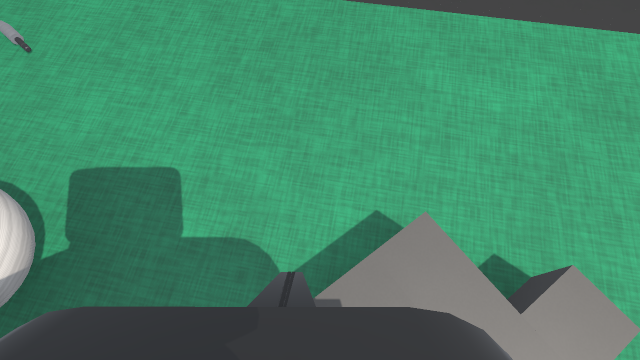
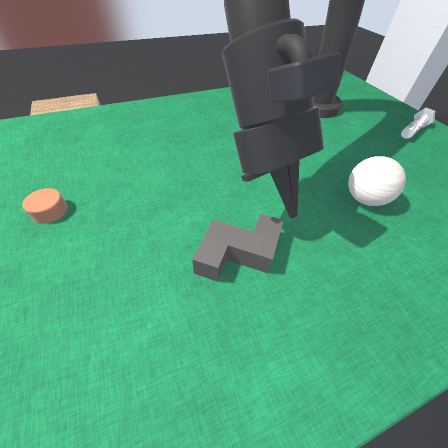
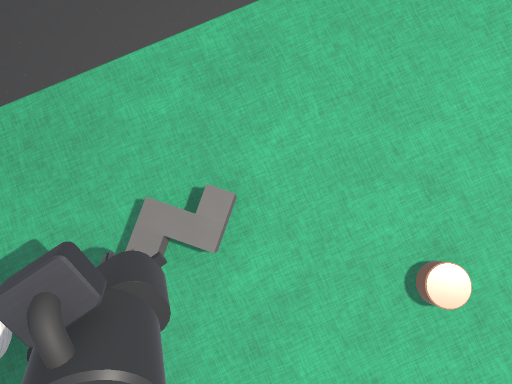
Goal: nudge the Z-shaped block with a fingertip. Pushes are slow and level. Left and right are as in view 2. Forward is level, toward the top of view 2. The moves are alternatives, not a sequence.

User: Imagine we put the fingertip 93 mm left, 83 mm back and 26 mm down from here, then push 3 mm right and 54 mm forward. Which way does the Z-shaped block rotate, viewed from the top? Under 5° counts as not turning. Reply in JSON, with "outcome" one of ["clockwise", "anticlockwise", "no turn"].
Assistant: {"outcome": "clockwise"}

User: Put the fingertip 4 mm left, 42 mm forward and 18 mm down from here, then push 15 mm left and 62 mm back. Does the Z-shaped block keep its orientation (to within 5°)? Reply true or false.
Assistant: false

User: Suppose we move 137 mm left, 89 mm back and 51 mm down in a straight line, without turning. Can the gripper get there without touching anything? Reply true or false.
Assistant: false

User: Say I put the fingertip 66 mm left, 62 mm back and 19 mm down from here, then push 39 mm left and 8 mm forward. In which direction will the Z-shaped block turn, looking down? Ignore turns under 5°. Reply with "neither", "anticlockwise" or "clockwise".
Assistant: clockwise

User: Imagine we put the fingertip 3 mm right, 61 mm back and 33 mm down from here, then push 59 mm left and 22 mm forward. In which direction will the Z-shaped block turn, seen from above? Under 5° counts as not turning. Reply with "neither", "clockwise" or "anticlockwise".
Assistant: clockwise

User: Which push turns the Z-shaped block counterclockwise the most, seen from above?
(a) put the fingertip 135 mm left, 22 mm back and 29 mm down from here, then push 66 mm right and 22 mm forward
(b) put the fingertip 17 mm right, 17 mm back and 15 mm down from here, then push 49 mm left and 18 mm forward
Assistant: (b)

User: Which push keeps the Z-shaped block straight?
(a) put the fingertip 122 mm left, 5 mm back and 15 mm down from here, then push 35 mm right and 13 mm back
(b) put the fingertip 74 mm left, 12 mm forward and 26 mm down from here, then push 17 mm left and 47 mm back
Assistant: (a)
